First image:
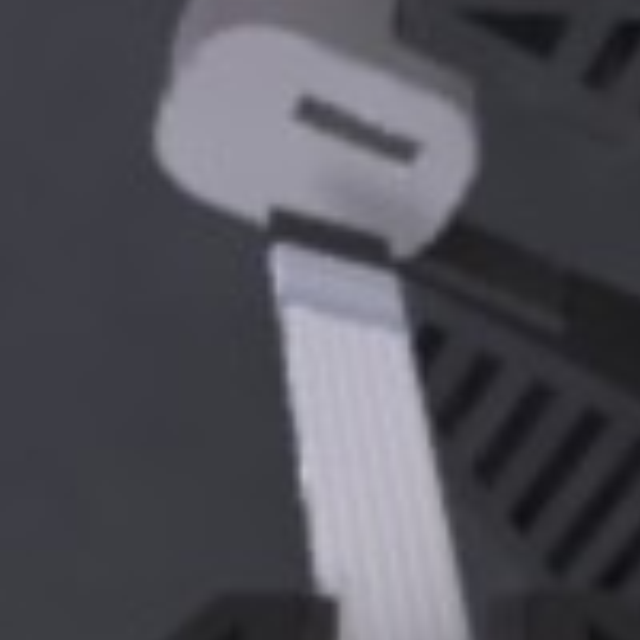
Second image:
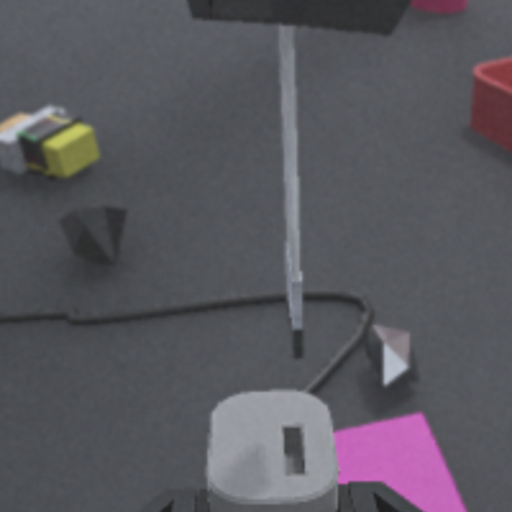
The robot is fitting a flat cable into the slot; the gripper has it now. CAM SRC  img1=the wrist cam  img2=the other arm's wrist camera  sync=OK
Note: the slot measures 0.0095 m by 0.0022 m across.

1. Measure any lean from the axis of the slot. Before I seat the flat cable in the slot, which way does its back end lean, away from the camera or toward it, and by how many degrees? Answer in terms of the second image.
Toward the camera, by 8.7 degrees.
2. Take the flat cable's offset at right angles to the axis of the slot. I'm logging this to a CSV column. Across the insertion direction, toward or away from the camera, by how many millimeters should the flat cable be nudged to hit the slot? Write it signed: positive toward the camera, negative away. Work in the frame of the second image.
2.1
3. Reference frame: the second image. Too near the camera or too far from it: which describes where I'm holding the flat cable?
Too far from it.
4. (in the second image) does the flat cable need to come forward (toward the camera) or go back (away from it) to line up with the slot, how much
forward, 2.1 mm
